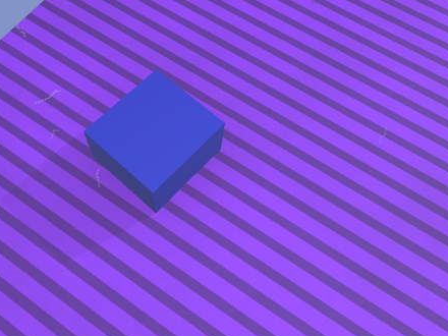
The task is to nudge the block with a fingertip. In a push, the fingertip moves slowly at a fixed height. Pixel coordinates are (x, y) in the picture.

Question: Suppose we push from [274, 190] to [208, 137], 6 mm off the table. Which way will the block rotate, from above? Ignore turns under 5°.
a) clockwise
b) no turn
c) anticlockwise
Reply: c
